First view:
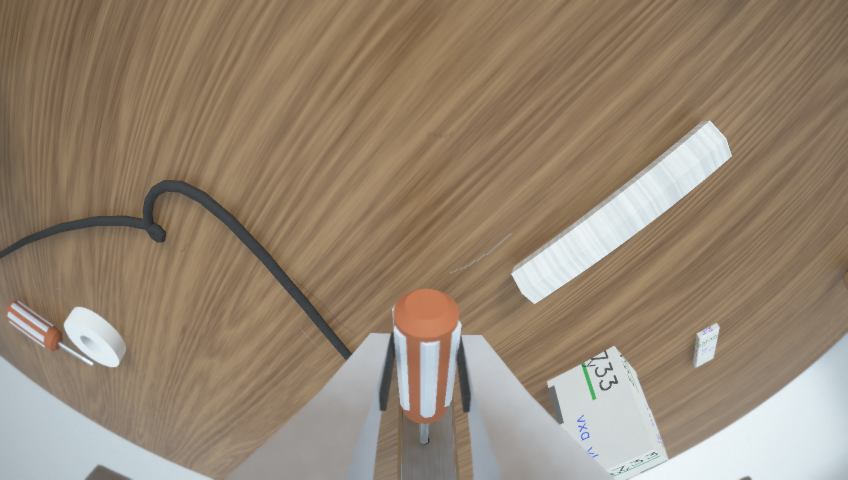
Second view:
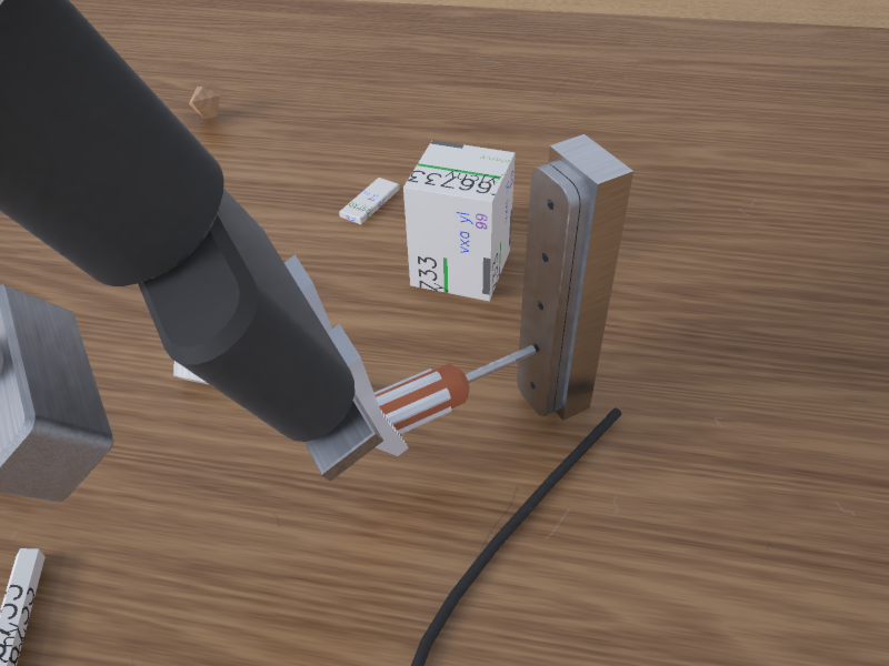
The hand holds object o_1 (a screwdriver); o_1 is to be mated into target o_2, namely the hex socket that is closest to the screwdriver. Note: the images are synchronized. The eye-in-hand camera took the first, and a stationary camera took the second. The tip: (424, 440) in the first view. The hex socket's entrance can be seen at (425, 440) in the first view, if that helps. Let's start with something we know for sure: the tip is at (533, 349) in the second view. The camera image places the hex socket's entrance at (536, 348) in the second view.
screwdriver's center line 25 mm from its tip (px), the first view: (424, 416)
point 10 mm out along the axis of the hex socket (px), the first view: (425, 431)
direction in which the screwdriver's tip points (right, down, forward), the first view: [-0.01, 0.80, 0.60]
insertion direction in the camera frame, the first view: [-0.01, 0.80, 0.60]
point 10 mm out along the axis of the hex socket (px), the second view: (515, 357)
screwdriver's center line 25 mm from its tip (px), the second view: (480, 372)
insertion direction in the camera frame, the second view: [0.87, -0.36, 0.33]
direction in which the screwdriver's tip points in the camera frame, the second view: [0.87, -0.36, 0.33]
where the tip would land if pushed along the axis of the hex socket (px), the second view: (537, 347)
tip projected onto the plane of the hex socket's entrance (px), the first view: (424, 442)

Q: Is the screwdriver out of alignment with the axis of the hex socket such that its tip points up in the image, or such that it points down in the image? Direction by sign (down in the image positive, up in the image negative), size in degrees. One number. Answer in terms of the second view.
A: 0

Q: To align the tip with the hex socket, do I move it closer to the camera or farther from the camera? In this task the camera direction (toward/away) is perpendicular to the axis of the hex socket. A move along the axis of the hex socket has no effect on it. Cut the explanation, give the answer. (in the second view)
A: farther

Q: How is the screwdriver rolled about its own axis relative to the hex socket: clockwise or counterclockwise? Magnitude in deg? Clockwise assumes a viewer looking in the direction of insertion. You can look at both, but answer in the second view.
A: Hard to tell from this view: probably between 26° clockwise and 3° counterclockwise. I'd look again from closer, or from another side.
